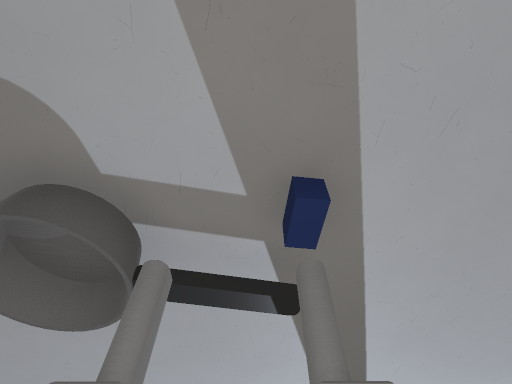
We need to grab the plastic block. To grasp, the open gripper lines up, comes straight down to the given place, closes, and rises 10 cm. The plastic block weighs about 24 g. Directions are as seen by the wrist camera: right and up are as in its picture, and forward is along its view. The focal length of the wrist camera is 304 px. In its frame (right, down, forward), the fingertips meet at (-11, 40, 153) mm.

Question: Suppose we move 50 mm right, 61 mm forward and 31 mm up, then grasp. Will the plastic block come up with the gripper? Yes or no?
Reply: Yes
